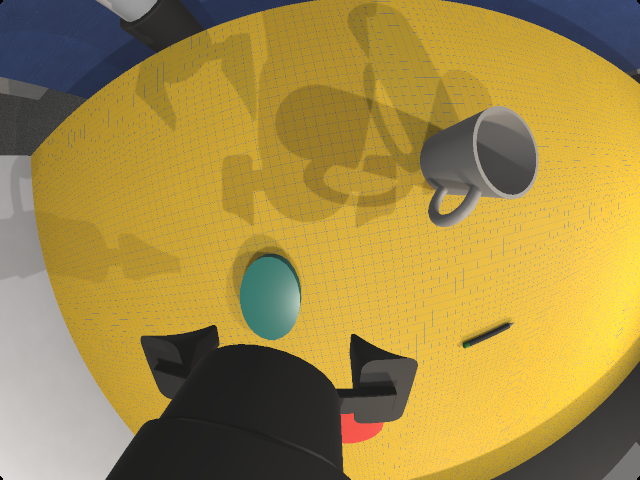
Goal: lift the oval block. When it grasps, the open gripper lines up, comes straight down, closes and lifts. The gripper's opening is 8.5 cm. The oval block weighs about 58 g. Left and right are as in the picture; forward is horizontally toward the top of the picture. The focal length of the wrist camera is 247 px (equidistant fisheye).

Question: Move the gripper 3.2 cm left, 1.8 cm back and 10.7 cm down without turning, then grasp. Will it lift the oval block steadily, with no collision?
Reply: Yes
